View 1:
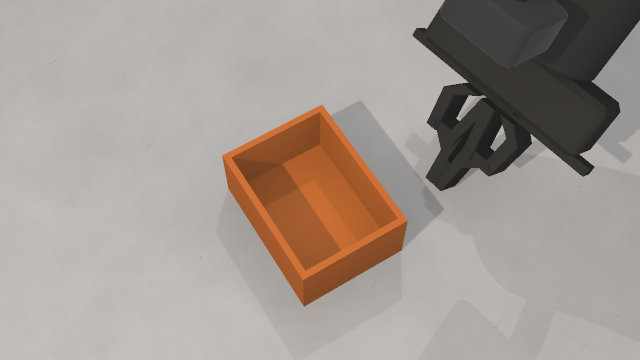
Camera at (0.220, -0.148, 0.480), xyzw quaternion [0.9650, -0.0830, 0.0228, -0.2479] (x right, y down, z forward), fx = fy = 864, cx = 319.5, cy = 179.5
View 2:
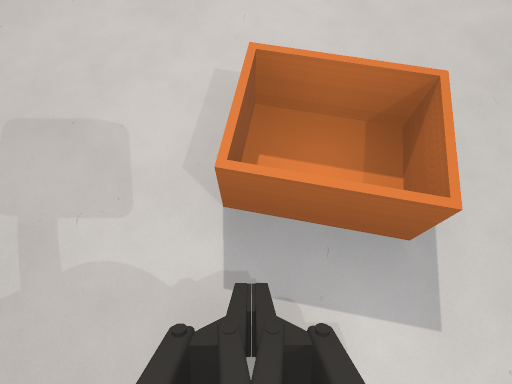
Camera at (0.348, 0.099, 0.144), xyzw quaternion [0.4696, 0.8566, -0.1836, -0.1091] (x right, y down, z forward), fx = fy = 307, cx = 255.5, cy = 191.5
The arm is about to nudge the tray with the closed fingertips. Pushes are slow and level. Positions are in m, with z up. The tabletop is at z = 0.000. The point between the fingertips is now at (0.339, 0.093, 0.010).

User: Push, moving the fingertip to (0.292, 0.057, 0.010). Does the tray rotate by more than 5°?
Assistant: Yes.

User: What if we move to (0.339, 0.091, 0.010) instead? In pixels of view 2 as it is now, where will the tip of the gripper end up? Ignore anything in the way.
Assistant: (246, 301)
